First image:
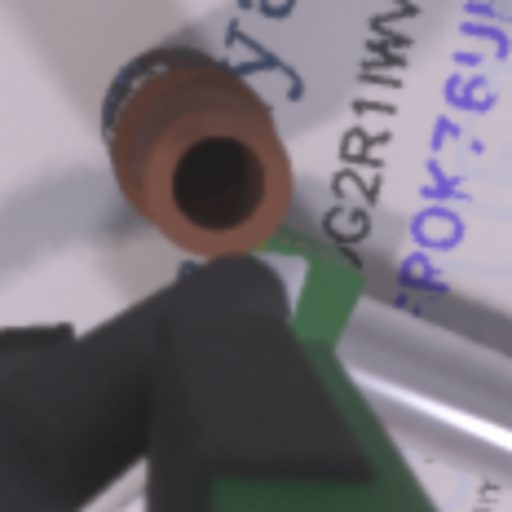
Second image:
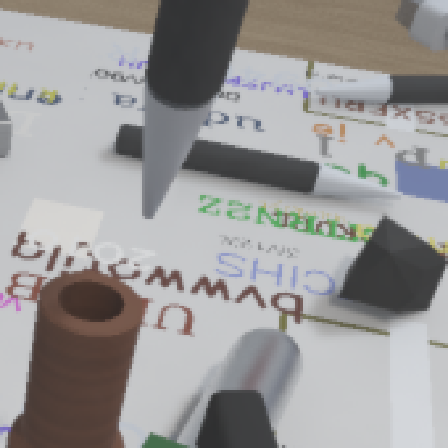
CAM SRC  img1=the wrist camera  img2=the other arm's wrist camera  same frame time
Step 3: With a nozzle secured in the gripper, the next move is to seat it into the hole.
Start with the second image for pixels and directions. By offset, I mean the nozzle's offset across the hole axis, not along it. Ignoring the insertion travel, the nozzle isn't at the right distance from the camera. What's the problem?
It's too far from the camera.
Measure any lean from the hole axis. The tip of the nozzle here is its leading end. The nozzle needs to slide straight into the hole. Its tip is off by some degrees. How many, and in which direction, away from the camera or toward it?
19 degrees, away from the camera.
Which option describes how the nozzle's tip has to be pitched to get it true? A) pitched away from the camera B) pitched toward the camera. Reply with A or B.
B
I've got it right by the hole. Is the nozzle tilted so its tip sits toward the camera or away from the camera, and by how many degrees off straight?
Tip away from the camera, 19°
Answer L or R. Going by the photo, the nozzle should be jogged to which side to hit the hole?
L
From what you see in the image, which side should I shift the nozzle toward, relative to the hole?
The left
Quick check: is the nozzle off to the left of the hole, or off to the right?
It's off to the right.
